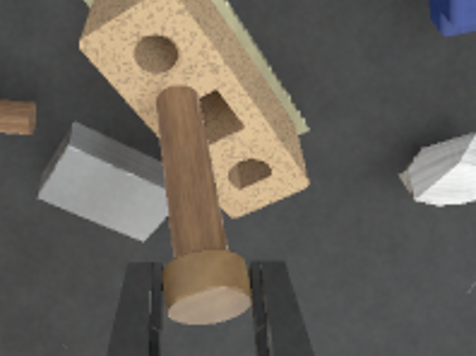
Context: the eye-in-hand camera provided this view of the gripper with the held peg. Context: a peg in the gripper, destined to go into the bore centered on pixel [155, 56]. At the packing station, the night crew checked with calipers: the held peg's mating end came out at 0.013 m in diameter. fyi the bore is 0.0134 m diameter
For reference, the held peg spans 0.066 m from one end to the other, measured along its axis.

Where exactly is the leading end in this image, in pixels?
[177, 101]

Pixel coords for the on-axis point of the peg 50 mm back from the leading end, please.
[200, 248]

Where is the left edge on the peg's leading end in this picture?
[155, 102]

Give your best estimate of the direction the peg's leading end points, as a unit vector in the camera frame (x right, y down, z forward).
[-0.13, -0.74, 0.66]

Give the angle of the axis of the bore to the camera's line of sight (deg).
32 degrees

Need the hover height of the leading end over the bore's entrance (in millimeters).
8.7 mm

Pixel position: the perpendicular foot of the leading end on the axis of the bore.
[153, 72]

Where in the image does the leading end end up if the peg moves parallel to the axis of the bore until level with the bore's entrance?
[178, 84]

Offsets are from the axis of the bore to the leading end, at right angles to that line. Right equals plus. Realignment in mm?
-7.3 mm

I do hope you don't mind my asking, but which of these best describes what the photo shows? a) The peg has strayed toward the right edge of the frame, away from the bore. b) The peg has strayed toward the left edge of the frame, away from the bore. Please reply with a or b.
a

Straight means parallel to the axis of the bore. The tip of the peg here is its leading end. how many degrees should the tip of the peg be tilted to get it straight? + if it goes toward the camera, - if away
-8°

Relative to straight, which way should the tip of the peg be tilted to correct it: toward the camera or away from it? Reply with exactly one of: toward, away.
away

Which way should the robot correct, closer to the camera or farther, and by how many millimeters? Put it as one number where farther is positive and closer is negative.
-9.5 mm

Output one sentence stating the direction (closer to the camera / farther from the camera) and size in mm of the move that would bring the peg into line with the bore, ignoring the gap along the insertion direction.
Move it 9.5 mm closer to the camera.

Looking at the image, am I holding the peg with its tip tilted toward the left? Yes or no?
Yes

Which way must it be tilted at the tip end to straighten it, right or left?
right
